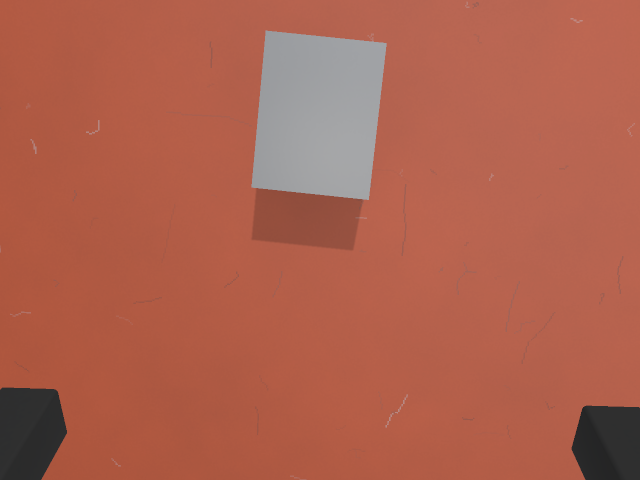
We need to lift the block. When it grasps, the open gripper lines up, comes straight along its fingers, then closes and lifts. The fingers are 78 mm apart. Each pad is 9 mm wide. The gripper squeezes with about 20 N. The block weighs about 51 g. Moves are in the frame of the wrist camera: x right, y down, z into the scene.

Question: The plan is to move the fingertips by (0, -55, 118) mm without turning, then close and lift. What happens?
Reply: It's held firmly, and lifts cleanly.

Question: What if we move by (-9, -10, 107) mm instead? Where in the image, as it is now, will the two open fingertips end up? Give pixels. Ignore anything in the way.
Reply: (172, 288) and (409, 295)

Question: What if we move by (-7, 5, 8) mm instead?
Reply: (43, 426) and (514, 442)
